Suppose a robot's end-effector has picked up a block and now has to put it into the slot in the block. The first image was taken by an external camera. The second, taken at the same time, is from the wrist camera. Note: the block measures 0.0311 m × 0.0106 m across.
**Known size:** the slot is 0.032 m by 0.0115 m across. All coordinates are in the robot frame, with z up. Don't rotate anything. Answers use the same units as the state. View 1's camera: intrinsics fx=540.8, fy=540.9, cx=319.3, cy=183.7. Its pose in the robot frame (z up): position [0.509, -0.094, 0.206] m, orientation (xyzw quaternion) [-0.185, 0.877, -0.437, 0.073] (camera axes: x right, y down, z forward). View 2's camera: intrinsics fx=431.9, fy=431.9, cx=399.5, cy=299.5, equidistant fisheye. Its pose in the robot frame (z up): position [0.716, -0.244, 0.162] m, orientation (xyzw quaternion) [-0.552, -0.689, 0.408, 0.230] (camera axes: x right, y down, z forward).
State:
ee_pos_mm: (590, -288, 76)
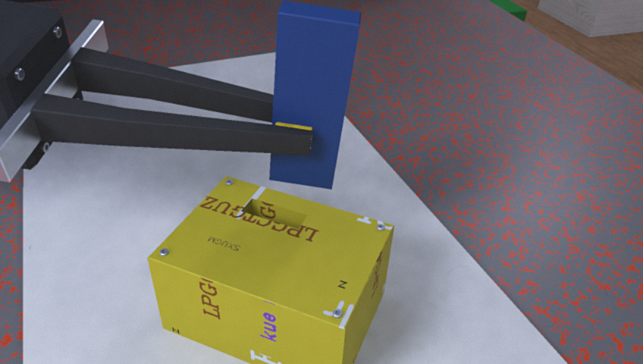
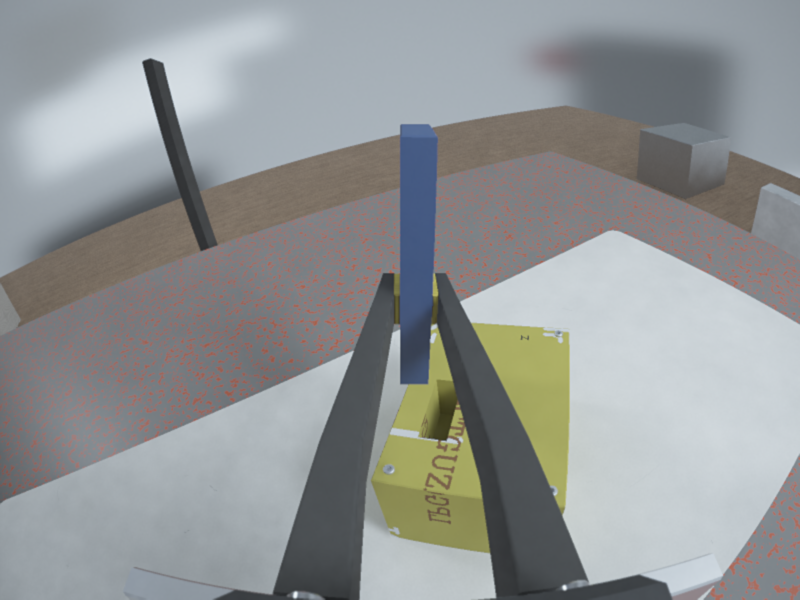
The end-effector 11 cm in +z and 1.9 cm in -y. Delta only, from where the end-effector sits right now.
(0, -19, 110)
